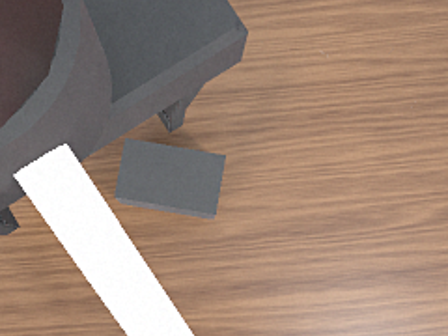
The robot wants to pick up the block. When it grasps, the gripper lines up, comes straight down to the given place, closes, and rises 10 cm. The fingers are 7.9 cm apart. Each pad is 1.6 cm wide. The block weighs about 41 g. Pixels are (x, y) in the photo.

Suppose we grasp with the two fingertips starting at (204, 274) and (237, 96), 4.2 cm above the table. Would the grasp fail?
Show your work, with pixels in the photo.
Way in: clear.
Between the pads: nothing. They close 0.4 cm short of it.
Answer: Yes.
